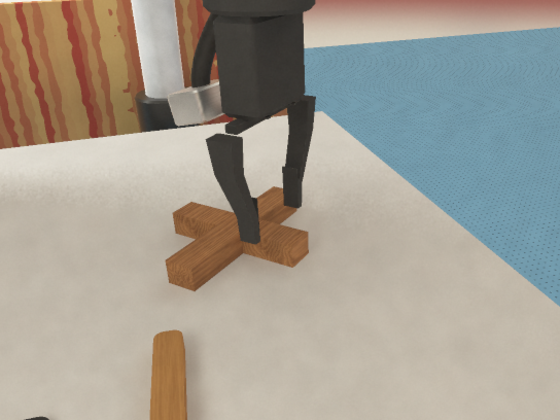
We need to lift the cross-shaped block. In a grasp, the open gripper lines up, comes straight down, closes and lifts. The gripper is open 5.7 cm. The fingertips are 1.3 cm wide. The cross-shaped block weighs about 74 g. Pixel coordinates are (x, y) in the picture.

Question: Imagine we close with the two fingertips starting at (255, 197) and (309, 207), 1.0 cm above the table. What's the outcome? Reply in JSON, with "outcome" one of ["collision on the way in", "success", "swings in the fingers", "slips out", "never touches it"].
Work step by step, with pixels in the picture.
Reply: Way in: clear.
The fingers overlap it by 1.0 cm from their tips.
Width at the pads: 2.5 cm
Once gripped, the pads press on it about 5° from head-on.
Weight: about 74 g
Center of mass: (238, 232), 6.5 cm horizontally from the middle of where it's gripped
The pads can hold that.
Answer: {"outcome": "success"}
